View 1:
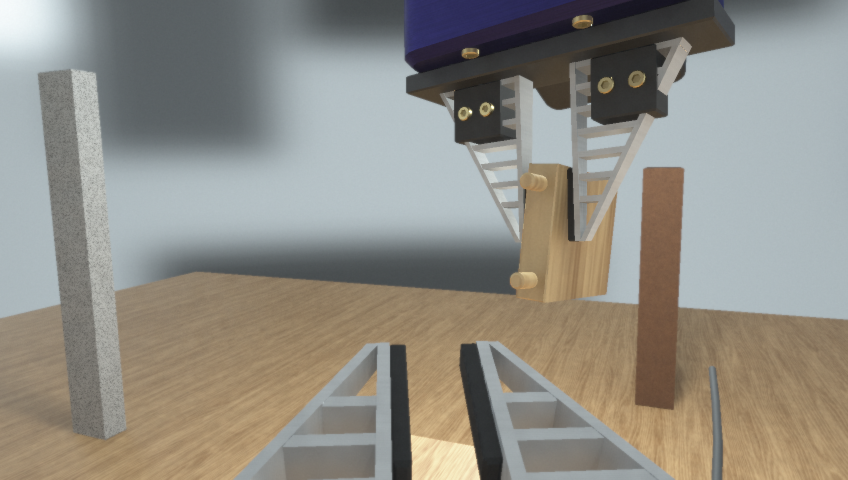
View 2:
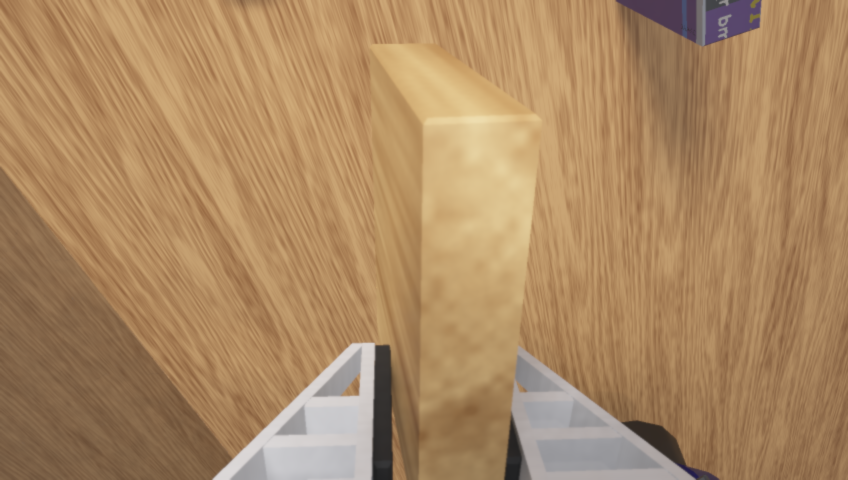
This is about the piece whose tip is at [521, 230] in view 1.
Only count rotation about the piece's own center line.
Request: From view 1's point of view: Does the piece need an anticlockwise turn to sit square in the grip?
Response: Yes
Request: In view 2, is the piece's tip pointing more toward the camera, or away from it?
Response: Away
